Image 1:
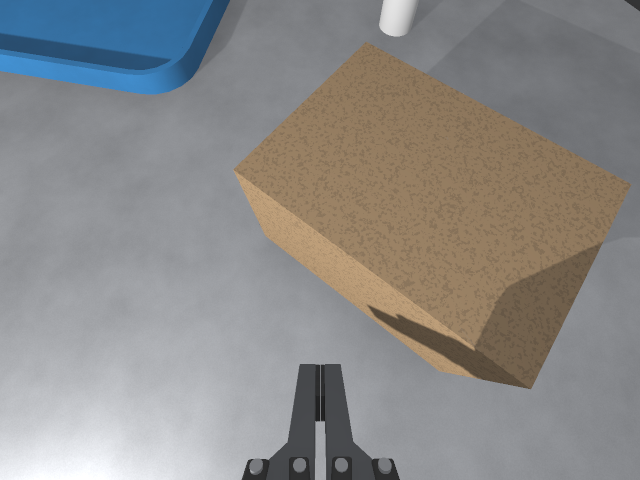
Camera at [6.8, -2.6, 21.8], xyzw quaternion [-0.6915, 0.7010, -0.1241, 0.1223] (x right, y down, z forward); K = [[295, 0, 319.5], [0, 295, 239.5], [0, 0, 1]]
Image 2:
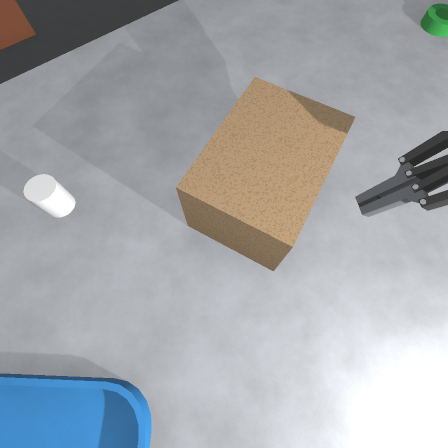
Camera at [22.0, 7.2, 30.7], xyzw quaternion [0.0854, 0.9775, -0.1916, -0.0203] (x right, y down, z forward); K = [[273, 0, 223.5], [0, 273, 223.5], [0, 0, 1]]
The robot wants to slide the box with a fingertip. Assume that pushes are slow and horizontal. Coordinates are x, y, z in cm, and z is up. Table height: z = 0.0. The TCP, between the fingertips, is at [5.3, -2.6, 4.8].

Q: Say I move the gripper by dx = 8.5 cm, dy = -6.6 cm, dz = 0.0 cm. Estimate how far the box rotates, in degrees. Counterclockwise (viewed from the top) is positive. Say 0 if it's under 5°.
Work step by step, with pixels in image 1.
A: The push goes from [320, 376] to [424, 225].
In image 1, it goes mostly up.
The center of mass is at [404, 216].
The push's line passes right of the center of mass.
Pushing up, right of the center of mass, turns it counterclockwise.
Answer: 22
